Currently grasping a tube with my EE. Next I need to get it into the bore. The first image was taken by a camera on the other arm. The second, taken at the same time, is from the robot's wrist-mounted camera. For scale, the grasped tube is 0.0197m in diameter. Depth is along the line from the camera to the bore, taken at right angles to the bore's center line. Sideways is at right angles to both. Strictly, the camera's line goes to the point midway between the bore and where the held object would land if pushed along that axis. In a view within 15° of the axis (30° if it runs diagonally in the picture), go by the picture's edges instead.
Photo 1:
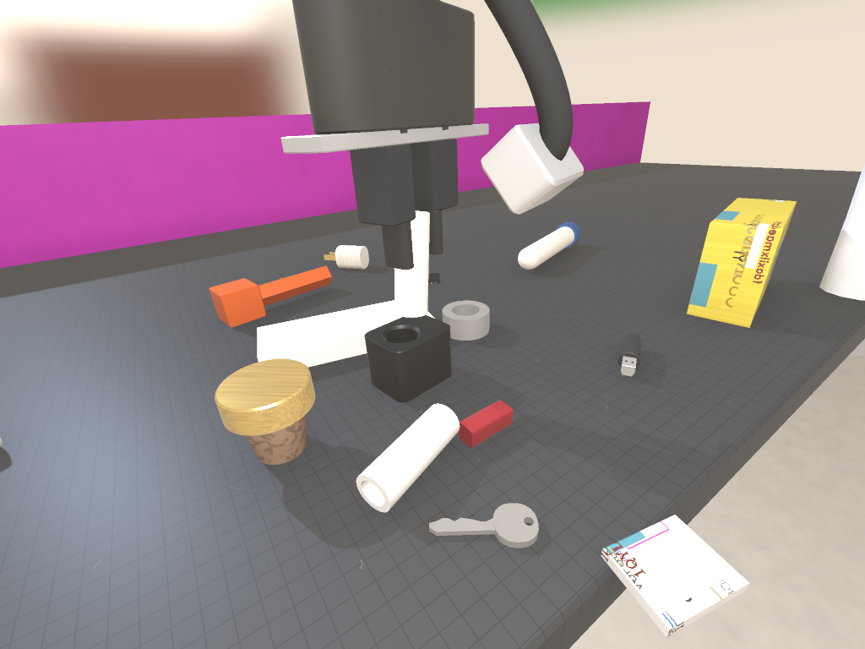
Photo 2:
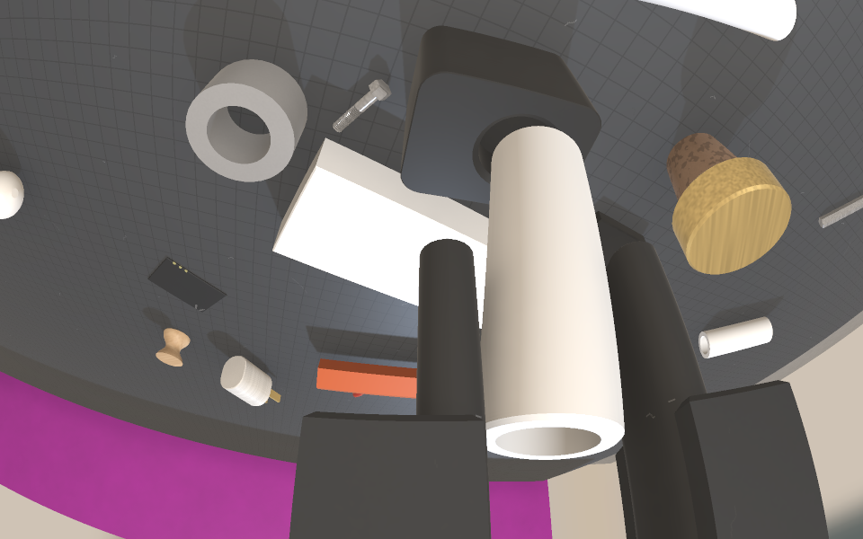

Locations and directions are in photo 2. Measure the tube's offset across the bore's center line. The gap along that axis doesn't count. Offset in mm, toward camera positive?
8.4 mm
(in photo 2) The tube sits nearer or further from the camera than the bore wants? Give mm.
Nearer, 8.4 mm.
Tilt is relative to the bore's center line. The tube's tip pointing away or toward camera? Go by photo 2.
away
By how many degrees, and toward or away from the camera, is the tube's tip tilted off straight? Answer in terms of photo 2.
3.0 degrees, away from the camera.
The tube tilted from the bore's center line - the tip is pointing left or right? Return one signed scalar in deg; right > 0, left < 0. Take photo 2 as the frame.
7.0
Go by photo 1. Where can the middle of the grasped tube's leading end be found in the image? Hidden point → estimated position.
(411, 312)
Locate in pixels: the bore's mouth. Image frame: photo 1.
(401, 333)
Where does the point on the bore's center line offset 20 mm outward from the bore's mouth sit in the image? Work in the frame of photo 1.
(398, 304)
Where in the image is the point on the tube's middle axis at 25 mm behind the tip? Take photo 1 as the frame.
(411, 270)
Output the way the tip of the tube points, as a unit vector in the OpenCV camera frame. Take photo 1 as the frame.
[-0.03, 0.94, 0.35]
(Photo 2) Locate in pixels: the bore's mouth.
(519, 154)
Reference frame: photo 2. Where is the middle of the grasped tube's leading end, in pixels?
(537, 165)
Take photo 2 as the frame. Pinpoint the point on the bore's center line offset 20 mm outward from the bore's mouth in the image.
(533, 206)
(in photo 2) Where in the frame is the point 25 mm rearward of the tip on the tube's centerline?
(544, 252)
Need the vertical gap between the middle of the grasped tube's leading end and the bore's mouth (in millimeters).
16.9 mm
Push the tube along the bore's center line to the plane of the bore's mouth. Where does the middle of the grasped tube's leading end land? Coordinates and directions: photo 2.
(523, 124)
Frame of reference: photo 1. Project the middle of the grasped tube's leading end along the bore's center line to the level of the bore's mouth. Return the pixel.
(413, 336)
